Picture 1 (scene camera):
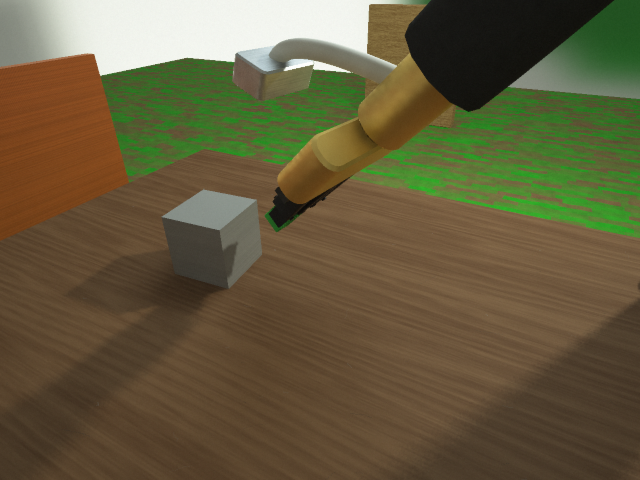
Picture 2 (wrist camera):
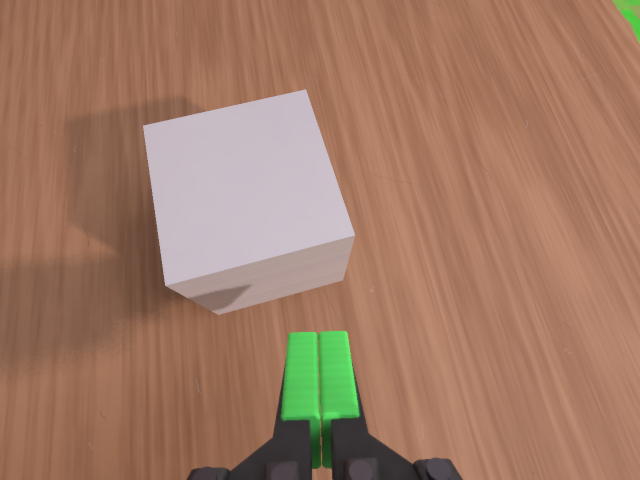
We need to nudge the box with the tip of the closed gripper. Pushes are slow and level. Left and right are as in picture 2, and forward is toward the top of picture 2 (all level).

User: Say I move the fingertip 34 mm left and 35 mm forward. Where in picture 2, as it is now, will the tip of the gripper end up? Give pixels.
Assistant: (222, 251)

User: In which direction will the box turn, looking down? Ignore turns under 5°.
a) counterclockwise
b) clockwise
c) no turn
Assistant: b
